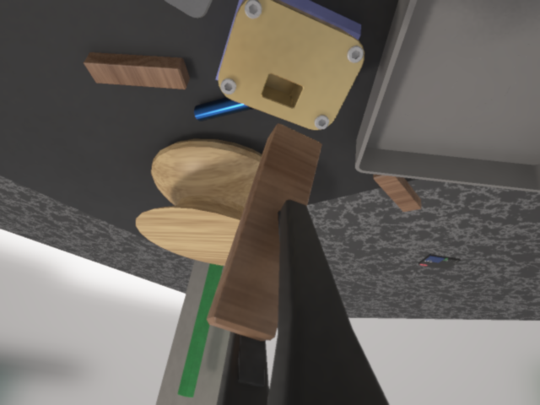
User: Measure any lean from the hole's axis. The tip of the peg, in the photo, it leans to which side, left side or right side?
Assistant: right
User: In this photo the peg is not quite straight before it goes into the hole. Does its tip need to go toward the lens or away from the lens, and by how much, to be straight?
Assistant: Away from the lens, 24°
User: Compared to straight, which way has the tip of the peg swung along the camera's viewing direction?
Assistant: Toward the camera
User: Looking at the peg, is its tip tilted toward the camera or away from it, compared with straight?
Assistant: toward
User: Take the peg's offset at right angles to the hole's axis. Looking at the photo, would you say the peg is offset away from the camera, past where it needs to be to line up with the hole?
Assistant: Yes
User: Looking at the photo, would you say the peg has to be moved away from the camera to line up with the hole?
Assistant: No
